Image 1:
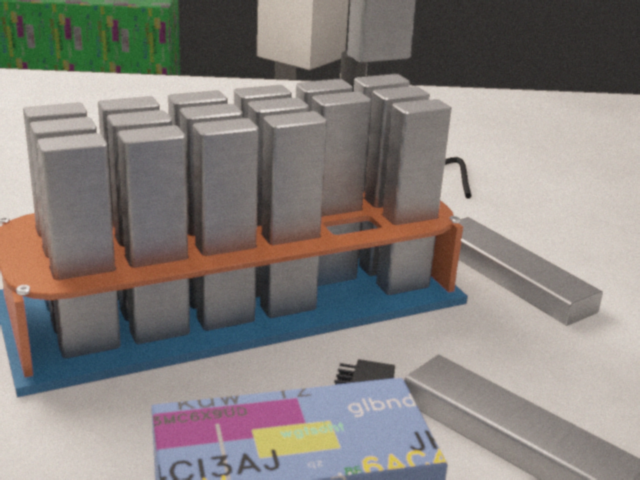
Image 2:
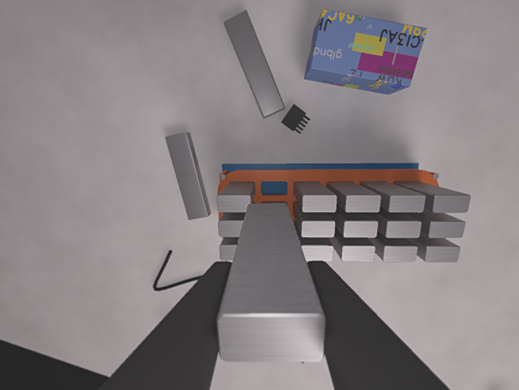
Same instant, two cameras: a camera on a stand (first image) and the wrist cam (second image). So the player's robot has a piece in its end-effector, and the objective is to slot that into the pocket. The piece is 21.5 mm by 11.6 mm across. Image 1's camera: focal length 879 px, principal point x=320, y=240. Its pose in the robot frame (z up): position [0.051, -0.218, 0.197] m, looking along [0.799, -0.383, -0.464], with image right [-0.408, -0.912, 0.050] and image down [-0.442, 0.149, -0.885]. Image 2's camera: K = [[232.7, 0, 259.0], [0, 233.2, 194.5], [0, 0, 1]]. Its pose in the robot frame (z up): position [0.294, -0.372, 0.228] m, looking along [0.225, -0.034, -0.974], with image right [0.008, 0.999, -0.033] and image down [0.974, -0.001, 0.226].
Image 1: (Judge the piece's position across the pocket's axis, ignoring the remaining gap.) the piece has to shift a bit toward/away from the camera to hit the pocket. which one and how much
toward, 2 mm
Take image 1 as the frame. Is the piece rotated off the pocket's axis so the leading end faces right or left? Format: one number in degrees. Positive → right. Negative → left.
1
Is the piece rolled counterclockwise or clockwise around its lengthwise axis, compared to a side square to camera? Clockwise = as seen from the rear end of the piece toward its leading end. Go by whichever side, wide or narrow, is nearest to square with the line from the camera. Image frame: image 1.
Counterclockwise
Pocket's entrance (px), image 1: x=352, y=225
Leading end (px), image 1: x=378, y=56
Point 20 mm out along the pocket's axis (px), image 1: x=355, y=179
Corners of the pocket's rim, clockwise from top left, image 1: x=321, y=222, x=369, y=214, x=383, y=227, x=333, y=235
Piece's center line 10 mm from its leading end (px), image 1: x=380, y=29
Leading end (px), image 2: x=267, y=213
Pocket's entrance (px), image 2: x=274, y=188
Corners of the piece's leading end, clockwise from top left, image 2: x=247, y=203, x=287, y=202, x=287, y=223, x=248, y=224
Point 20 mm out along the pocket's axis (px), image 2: x=275, y=193
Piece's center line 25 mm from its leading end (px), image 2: x=268, y=231
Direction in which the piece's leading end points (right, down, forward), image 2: [0.02, -0.23, 0.97]
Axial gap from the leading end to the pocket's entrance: 69 mm
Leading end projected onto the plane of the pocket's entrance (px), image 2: x=267, y=188
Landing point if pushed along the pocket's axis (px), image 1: x=365, y=223
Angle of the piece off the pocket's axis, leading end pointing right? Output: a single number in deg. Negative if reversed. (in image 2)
0
